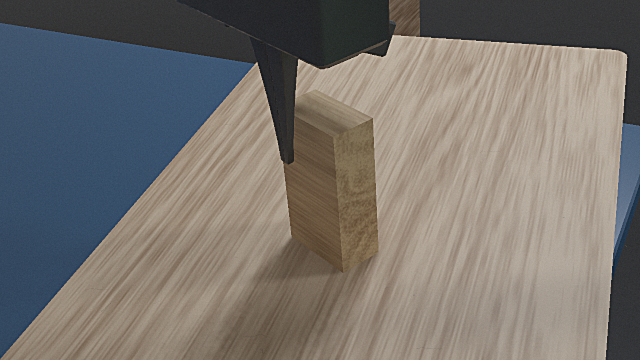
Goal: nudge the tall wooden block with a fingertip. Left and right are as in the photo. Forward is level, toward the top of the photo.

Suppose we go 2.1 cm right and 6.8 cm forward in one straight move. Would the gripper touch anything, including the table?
Yes
